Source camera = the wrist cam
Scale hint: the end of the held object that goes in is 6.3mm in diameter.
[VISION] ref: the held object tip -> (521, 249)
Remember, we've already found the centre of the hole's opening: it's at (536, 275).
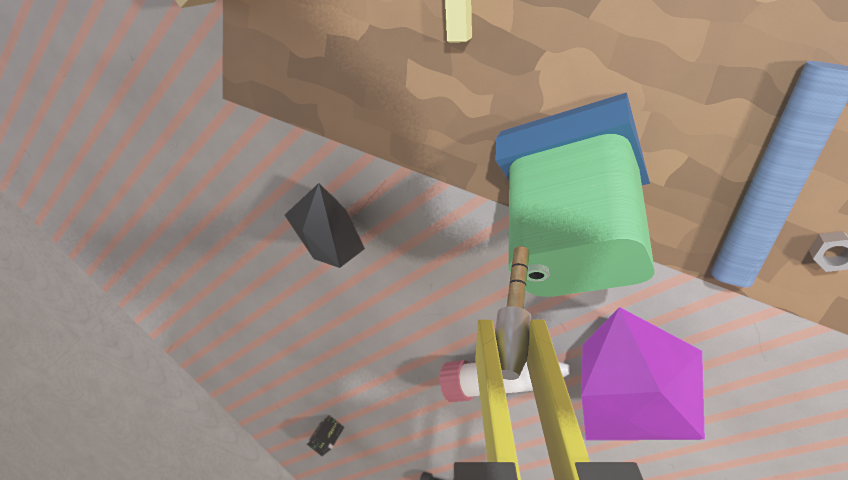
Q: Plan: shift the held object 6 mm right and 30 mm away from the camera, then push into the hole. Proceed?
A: No. Tilt the held object's back end 5° right and 6° away from the camera, pivoting on its tip. Then make that move, and slide it straight in.
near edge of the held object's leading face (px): (521, 246)
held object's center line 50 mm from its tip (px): (508, 366)
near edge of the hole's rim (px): (536, 271)
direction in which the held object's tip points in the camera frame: [0.20, -0.79, 0.58]
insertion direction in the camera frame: [0.09, -0.85, 0.52]
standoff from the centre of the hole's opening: 4 mm
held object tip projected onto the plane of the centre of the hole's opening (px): (521, 240)
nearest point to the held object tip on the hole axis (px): (536, 284)
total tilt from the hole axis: 8°
